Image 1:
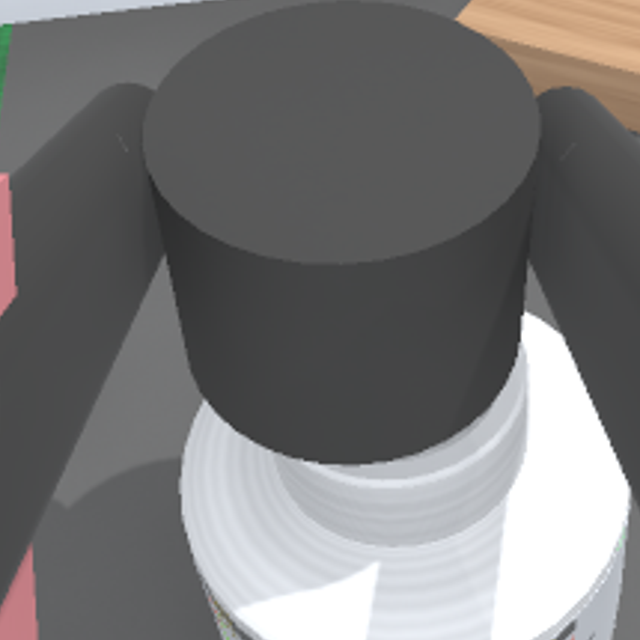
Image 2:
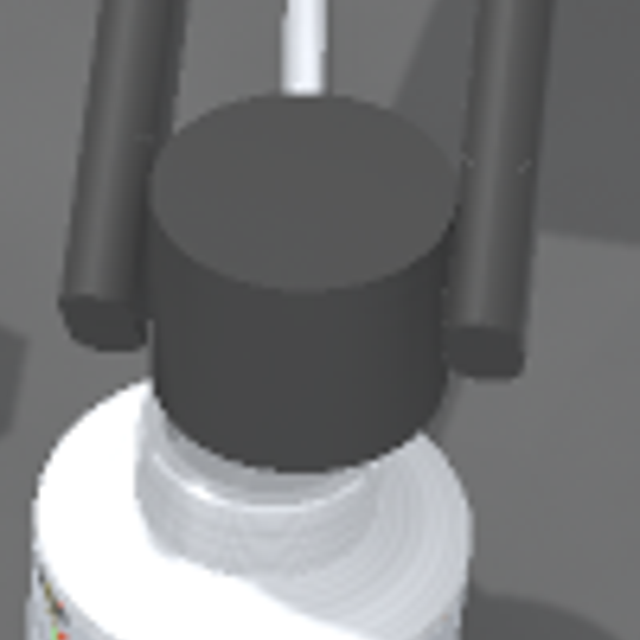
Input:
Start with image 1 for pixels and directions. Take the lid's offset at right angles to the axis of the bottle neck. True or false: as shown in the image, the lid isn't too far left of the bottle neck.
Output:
False
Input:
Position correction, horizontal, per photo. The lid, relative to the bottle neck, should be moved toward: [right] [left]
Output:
Right
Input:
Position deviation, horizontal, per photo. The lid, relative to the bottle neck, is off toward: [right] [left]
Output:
Left
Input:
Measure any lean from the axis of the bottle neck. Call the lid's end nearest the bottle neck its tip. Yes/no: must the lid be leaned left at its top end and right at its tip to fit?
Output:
yes
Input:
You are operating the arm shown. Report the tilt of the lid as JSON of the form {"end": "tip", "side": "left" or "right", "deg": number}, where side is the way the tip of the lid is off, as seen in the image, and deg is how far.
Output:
{"end": "tip", "side": "left", "deg": 3}
